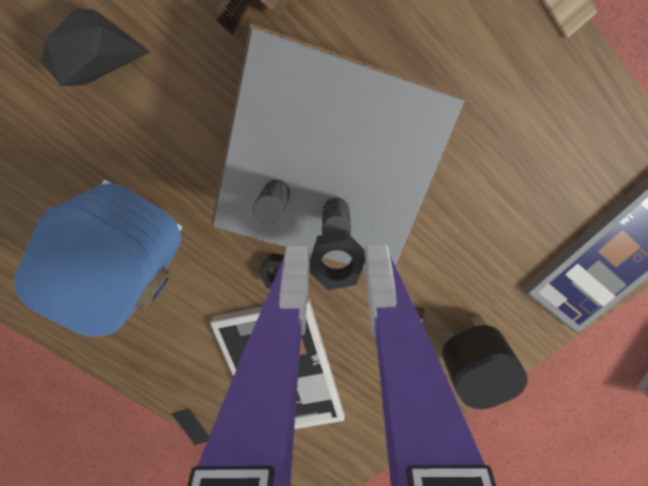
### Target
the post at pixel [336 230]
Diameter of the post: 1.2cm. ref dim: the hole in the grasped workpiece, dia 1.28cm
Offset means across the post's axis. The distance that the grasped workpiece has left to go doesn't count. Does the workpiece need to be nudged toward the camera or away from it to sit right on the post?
Toward it
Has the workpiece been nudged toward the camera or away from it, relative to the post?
Away from it
